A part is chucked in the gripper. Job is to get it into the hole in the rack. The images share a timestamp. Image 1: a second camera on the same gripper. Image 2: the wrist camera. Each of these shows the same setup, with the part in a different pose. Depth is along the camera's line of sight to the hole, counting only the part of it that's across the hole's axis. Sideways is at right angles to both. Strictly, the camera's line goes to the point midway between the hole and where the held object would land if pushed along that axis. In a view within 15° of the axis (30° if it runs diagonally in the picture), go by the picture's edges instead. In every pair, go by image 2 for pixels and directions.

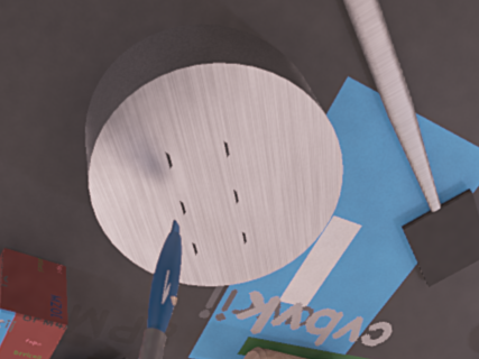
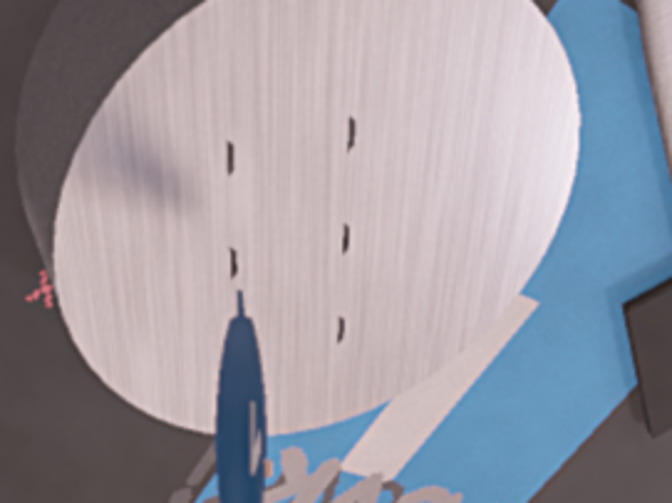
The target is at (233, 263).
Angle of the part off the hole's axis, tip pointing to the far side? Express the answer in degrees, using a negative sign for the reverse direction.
-1.0

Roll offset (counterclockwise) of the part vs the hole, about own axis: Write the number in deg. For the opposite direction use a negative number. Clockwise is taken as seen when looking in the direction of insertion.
6.7

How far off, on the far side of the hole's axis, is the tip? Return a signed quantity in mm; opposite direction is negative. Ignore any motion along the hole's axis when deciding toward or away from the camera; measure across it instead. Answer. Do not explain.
-3.6

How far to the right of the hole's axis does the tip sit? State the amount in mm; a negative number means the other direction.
-1.2

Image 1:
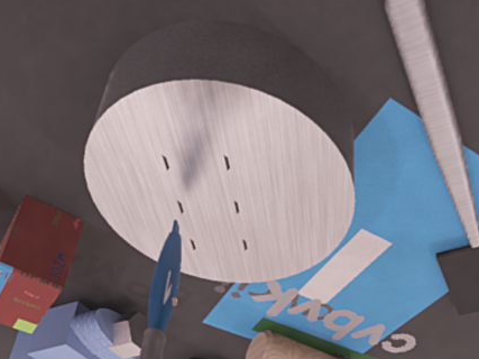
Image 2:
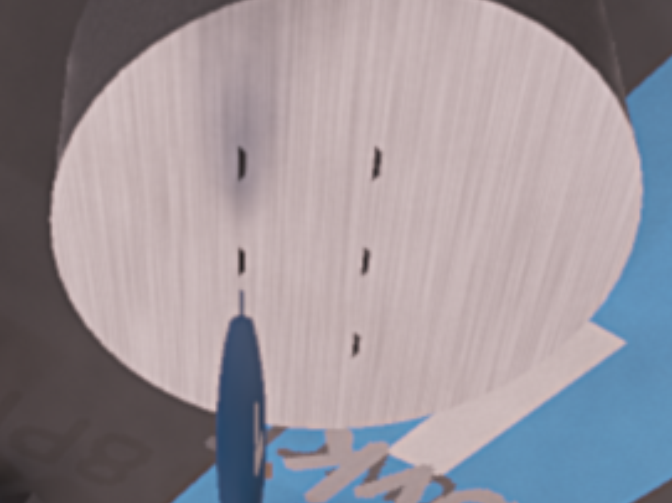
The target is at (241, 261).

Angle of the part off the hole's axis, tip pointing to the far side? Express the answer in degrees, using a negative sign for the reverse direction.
0.0

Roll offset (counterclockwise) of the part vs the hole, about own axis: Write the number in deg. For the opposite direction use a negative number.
0.0

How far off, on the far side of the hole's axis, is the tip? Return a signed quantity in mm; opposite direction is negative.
0.0

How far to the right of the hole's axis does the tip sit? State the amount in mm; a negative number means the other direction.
0.0

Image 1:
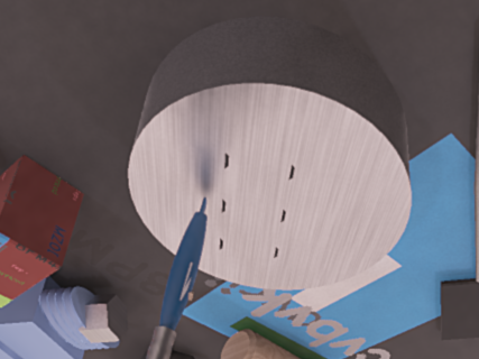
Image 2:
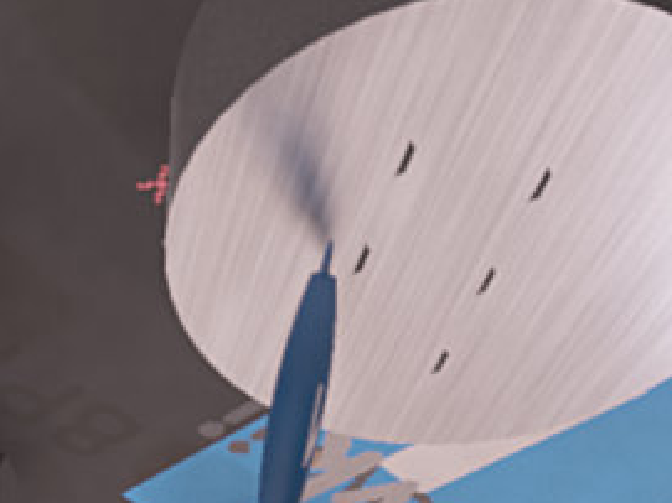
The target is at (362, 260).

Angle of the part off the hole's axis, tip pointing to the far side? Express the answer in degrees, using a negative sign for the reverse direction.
-10.2

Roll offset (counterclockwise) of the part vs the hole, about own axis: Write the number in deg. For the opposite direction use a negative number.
1.4

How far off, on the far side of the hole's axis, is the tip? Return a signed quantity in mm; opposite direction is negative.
-3.1

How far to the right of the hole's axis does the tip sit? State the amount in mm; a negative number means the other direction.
-3.8

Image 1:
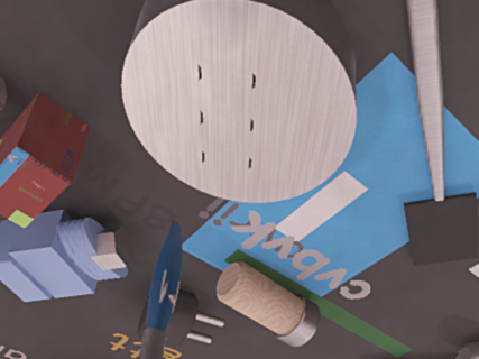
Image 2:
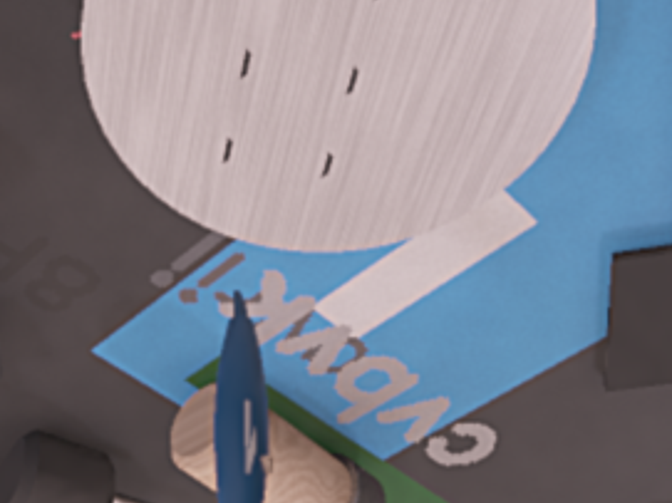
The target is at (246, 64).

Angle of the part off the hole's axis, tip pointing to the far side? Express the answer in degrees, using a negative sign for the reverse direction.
0.0

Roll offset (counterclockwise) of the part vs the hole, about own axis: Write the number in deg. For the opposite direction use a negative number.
28.3

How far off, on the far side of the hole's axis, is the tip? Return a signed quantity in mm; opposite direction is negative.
-1.1

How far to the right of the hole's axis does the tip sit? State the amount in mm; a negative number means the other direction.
-0.6

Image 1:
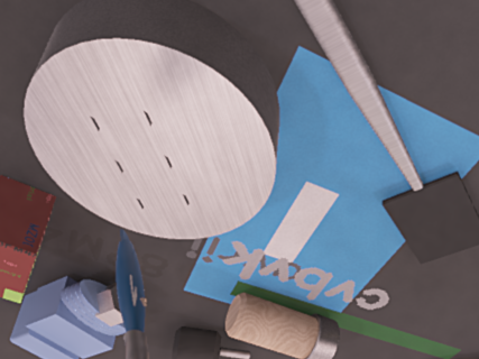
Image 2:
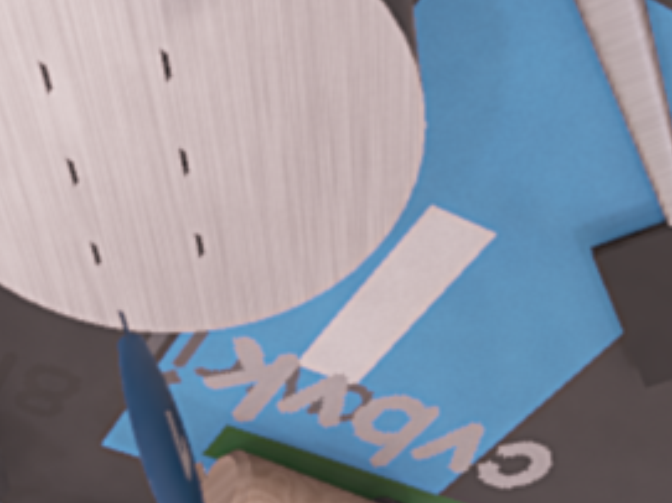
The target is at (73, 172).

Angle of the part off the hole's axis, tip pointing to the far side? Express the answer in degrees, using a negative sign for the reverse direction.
4.5

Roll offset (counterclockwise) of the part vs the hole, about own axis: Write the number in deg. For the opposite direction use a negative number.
2.9

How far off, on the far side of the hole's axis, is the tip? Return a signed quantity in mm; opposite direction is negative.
-5.3

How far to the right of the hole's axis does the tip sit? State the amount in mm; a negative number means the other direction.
8.1
